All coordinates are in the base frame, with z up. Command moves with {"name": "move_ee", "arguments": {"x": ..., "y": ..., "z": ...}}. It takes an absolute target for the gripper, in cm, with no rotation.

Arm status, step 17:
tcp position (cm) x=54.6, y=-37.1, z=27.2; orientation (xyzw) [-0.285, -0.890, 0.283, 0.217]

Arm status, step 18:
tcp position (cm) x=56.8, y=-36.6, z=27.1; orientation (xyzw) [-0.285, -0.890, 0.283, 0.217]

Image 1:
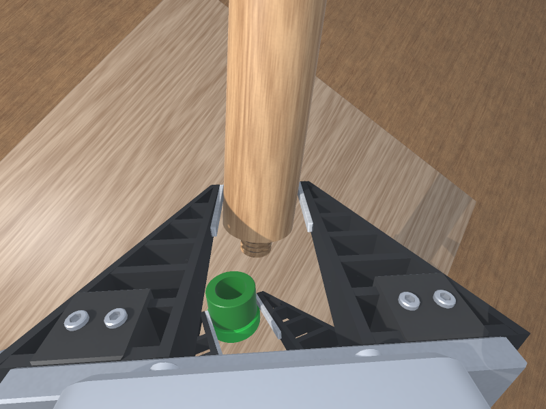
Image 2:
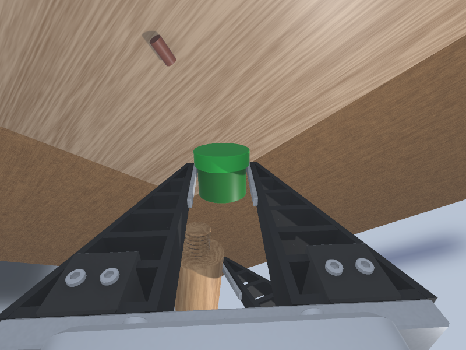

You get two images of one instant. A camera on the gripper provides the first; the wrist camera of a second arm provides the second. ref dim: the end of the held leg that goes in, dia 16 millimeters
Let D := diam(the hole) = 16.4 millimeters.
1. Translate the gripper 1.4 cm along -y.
{"name": "move_ee", "arguments": {"x": 56.8, "y": -38.0, "z": 27.1}}
